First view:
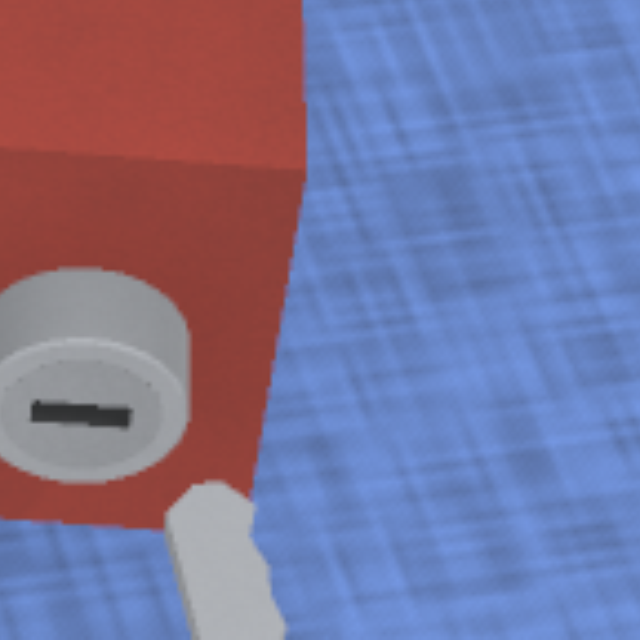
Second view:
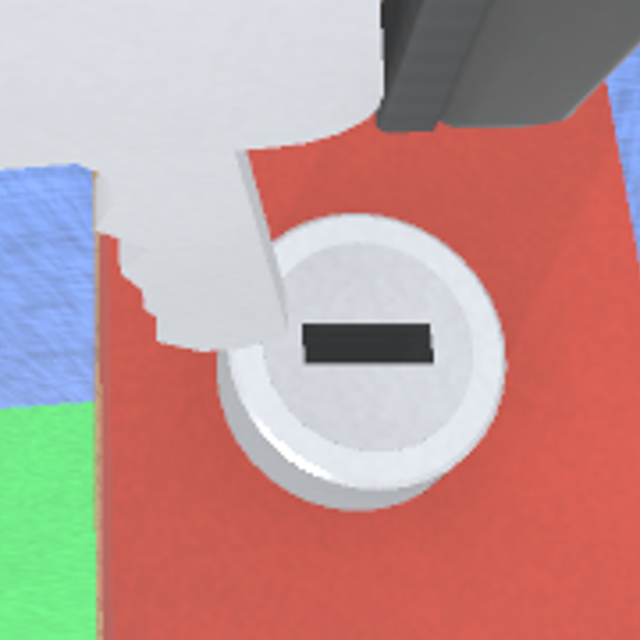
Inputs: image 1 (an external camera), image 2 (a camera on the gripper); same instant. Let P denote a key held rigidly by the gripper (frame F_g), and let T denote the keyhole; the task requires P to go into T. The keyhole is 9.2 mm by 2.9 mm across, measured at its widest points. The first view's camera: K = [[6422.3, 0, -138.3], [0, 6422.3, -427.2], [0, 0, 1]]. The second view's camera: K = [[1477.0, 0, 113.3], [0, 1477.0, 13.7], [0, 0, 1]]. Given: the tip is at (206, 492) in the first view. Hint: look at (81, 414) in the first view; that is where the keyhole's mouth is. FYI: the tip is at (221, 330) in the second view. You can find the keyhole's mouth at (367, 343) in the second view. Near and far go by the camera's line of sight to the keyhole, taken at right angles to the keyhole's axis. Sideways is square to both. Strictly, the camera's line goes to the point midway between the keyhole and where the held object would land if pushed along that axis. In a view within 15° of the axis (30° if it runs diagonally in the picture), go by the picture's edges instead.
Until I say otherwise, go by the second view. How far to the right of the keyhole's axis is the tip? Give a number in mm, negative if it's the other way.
-9.0

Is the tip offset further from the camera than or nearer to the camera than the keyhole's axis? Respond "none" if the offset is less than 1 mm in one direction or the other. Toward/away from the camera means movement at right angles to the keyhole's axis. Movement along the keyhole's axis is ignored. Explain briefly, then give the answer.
The second view: tip at (221, 330), keyhole at (367, 343)
The first view: tip at (206, 492), keyhole at (81, 414)
Let g be the gap along the axis, d the offset away from the second view's camera, and s the offset to the right in the second view
s ≈ -9.0 mm
In the second view it looks -4.6 mm out along the axis: 0.31 g + 0.94 d + 0.13 s = -4.6
In the first view it looks 6.8 mm out along the axis: 0.75 g + 0.55 d - 0.38 s = 6.8
Solving: g = 9.5 mm, d = -6.8 mm
So: Nearer

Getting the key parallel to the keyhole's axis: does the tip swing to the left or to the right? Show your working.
Tip at (221, 330)
30 mm back along its center line: (143, 154)
If it were straight, that would be at (277, 154)
The difference has a component of 118.0 px to the left
At about 21.62 px/mm, that's 118.0 / 21.62 = 5.5 mm
Its back end leans asin(5.5 / 30) = 11° that way, so its tip points to the right
So: Left
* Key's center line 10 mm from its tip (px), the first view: (229, 578)
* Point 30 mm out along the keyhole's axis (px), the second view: (466, 194)
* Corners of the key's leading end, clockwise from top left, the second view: (199, 311), (241, 308), (243, 349), (201, 351)
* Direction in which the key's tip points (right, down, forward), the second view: [0.18, 0.46, 0.87]
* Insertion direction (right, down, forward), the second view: [-0.02, 0.46, 0.89]
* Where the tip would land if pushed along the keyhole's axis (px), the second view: (209, 367)
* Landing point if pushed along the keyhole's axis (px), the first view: (205, 411)

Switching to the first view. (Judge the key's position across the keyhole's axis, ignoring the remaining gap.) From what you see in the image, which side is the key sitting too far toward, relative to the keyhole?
The right

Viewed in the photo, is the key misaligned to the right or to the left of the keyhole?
Right
